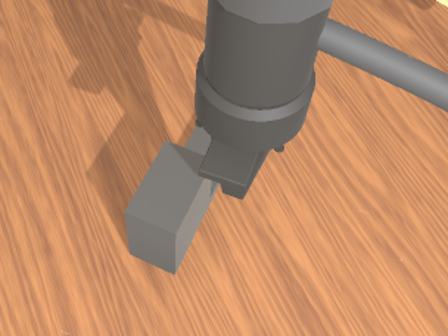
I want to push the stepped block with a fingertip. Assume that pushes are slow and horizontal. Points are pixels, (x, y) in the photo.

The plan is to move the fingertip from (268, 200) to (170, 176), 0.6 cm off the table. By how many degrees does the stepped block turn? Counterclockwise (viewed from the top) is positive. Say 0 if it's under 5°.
37
